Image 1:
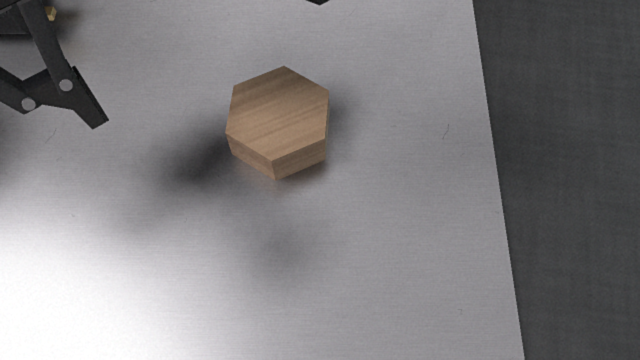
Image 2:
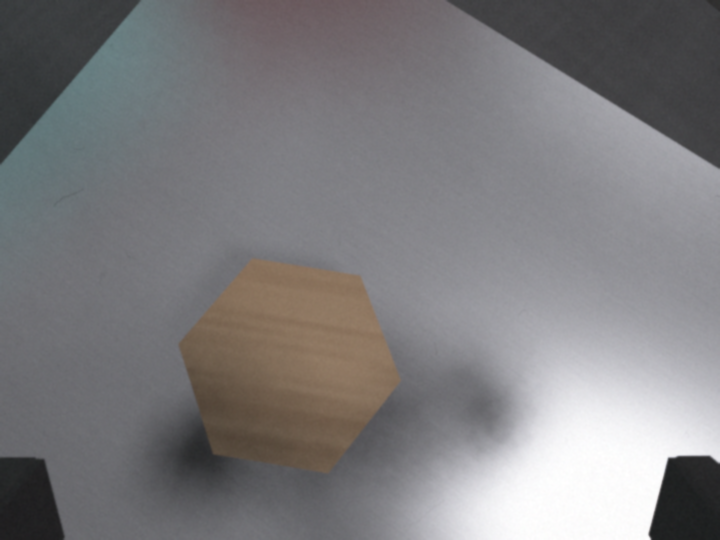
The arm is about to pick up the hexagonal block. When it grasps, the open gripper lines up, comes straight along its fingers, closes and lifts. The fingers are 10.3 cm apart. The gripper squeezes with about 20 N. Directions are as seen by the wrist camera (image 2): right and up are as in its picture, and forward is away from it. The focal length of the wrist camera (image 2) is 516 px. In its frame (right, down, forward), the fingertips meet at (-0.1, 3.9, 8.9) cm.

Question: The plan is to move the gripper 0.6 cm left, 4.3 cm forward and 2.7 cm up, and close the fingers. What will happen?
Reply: It's held firmly, and lifts cleanly.

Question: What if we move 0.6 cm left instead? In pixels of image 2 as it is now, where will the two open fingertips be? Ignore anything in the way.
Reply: (22, 497) and (622, 495)

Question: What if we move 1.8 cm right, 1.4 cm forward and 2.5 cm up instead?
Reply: (189, 341) and (706, 341)

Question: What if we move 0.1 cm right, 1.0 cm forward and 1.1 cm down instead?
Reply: (95, 528) and (631, 526)

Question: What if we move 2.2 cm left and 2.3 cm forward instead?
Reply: (14, 451) and (491, 449)

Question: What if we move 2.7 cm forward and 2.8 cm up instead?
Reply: (127, 319) and (586, 319)

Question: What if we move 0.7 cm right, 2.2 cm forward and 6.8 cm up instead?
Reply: (151, 135) and (629, 135)
